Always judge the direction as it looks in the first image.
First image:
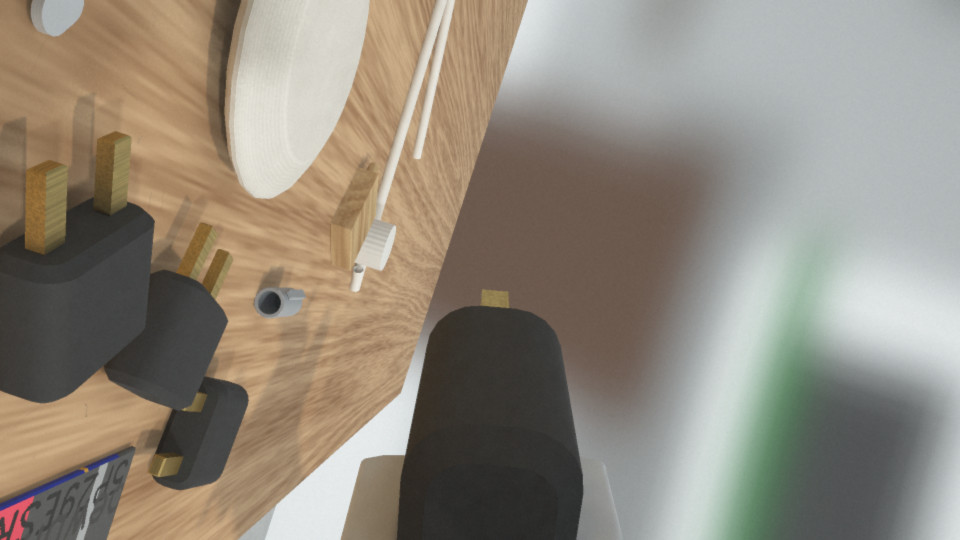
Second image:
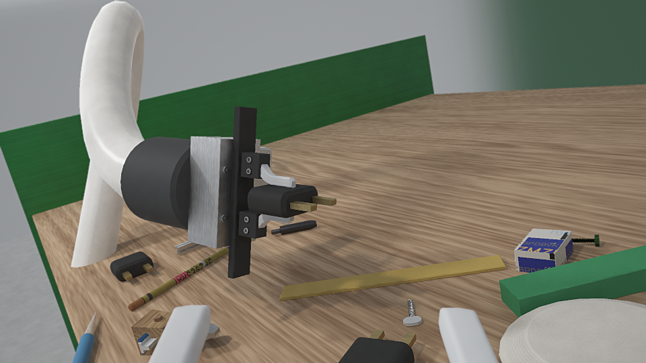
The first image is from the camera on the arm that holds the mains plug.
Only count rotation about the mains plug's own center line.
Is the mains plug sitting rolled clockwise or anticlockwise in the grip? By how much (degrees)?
4.6° clockwise
